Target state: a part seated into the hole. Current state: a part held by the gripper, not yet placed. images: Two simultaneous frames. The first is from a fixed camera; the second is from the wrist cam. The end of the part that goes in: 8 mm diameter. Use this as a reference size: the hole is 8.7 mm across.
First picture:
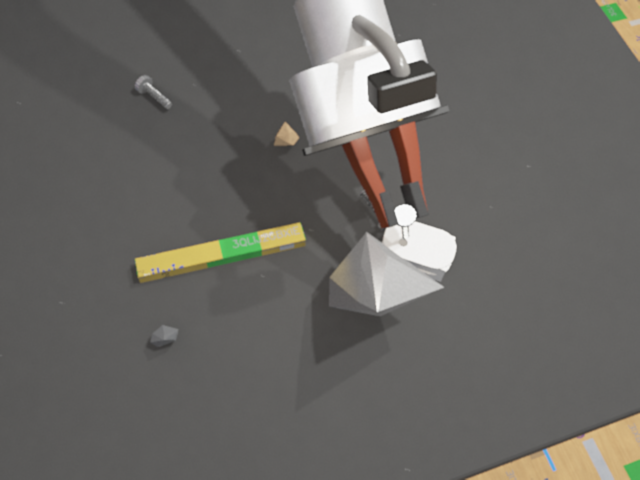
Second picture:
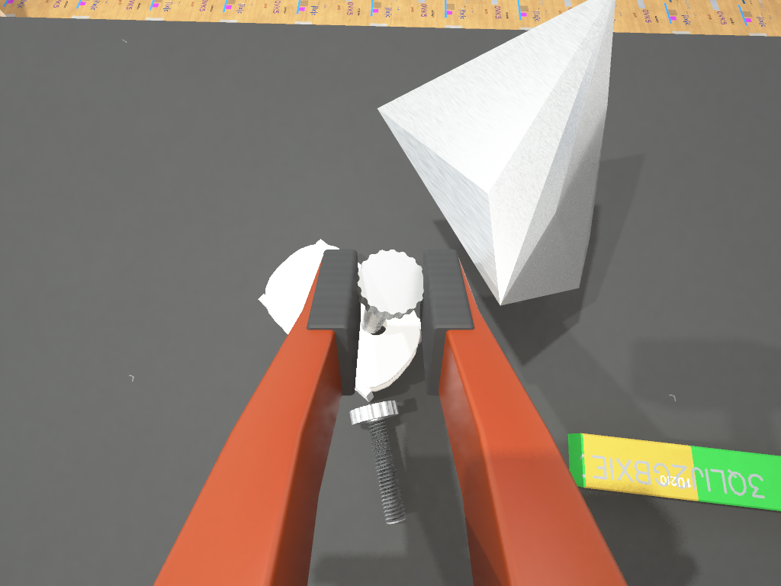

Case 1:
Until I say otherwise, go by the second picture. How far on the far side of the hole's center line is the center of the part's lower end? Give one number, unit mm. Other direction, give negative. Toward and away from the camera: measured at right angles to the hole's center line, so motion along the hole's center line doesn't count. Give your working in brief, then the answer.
The second picture: tip at (370, 323), hole at (376, 324)
The first picture: tip at (405, 235), hole at (403, 242)
Let g be the gap along the axis, d the offset away from the second picture's camera, and s the offset to the right in the second picture
s ≈ -2.0 mm
In the second picture it looks 0.6 mm out along the axis: 0.28 g + 0.96 d + 0.02 s = 0.6
In the first picture it looks 6.8 mm out along the axis: 0.49 g - 0.58 d - 0.65 s = 6.8
Solving: g = 8.9 mm, d = -1.9 mm
Answer: -1.9
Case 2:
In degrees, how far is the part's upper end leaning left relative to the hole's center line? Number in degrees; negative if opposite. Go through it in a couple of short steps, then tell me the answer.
Tip at (370, 323)
30 mm back along its center line: (384, 295)
If it were straight, that would be at (366, 295)
The difference has a component of 18.4 px right
At about 3.34 px/mm, that's 18.4 / 3.34 = 5.5 mm
Its upper end leans asin(5.5 / 30) = 11° that way, so its tip points left
Answer: -11
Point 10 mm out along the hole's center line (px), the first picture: (404, 237)
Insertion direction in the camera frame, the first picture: [-0.05, 0.47, 0.88]
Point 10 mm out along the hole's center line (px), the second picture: (375, 317)
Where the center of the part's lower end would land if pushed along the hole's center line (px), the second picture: (371, 329)
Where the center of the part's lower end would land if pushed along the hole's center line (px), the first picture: (403, 240)
